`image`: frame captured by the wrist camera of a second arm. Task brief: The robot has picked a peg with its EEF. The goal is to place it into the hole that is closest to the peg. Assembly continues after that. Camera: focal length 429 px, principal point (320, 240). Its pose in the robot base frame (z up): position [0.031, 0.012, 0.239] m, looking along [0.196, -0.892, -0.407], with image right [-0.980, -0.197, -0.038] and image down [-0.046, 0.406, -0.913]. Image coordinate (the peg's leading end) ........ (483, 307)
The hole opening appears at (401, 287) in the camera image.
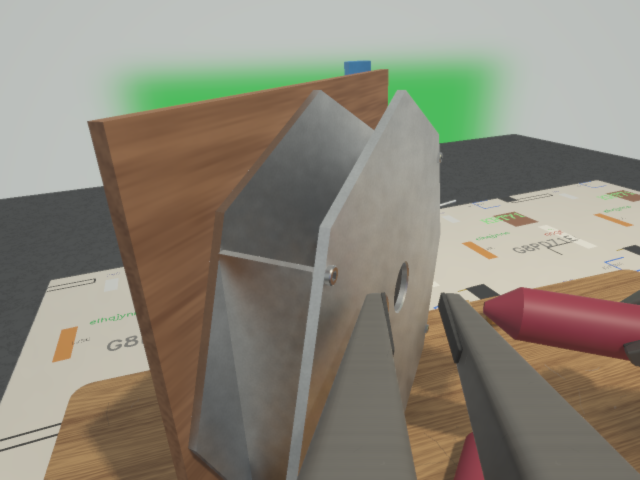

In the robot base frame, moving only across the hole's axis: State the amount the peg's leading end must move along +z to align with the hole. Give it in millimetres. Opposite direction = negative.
0

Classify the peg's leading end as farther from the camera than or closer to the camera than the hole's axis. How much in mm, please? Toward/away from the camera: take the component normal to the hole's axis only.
Unclear from this view: somewhere between 9 mm closer and 1 mm farther. A closer look or another angle would help.

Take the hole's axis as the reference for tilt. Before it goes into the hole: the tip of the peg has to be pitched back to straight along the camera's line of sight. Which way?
Away from the lens

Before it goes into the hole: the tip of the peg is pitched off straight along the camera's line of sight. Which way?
Toward the lens

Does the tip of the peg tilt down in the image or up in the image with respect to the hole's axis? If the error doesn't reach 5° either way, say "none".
none

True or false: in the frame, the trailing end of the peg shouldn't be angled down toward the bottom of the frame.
False

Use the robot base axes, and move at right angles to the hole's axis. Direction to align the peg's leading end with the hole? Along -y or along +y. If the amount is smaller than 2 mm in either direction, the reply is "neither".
-y

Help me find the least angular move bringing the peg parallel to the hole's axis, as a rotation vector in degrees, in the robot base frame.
[1, 3, -9]

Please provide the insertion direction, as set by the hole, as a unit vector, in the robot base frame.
[0.97, -0.25, 0.00]

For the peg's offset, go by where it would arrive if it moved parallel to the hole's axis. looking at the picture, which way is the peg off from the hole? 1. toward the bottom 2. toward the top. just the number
1

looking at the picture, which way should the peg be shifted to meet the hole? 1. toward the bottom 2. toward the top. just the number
2
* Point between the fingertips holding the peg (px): (622, 333)
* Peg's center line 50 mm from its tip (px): (601, 327)
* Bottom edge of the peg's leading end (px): (483, 313)
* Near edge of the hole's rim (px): (396, 285)
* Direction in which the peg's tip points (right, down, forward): [-0.96, -0.14, 0.26]
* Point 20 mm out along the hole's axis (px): (440, 294)
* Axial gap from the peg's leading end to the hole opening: 41 mm
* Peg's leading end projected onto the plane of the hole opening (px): (399, 290)
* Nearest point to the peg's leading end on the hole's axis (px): (484, 303)
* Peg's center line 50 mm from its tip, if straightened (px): (607, 331)
